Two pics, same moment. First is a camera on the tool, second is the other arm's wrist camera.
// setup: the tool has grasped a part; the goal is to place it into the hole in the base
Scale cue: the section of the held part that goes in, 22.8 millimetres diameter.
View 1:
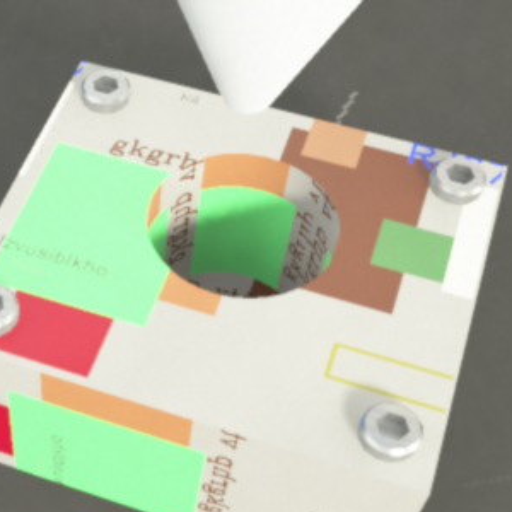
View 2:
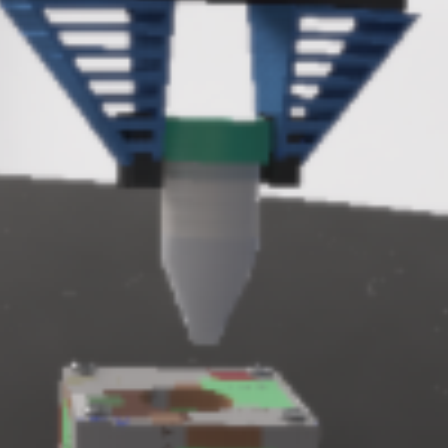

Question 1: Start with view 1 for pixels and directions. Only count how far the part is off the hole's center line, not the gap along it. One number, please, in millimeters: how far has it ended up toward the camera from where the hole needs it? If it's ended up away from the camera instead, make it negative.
-5.2 mm
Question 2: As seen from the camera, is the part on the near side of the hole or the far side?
far
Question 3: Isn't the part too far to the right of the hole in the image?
No
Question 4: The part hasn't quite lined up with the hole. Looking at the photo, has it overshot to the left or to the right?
It has overshot to the left.
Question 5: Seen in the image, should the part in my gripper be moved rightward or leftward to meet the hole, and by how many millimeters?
Rightward, 2.0 mm
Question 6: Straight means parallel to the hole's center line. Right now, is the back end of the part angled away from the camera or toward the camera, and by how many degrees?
Toward the camera, 3 degrees
